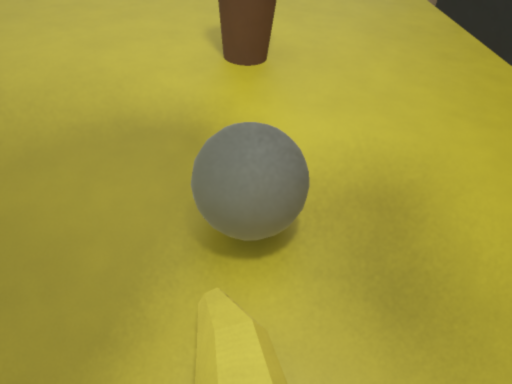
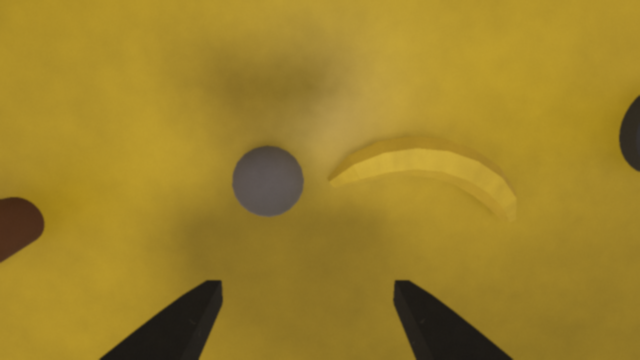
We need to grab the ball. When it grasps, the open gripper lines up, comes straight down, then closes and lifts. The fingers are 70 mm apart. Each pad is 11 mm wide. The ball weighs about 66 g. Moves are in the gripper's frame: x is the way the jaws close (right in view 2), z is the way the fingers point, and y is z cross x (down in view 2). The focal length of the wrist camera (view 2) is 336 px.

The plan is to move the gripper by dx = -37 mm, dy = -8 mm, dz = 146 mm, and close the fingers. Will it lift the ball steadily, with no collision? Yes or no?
Yes

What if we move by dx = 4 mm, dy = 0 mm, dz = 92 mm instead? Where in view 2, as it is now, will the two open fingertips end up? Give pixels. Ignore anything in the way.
(263, 216) and (366, 217)

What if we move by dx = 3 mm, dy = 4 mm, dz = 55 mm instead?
(252, 244) and (374, 244)

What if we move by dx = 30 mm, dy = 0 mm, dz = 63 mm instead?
(301, 232) and (418, 233)

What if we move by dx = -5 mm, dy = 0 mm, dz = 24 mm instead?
(224, 263) and (371, 263)

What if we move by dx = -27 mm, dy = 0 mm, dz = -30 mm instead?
(110, 343) and (332, 342)

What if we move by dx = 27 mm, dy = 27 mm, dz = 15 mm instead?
(291, 324) and (438, 324)

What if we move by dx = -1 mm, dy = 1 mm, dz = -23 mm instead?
(202, 330) and (407, 329)

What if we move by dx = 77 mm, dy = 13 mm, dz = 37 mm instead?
(387, 274) and (517, 274)
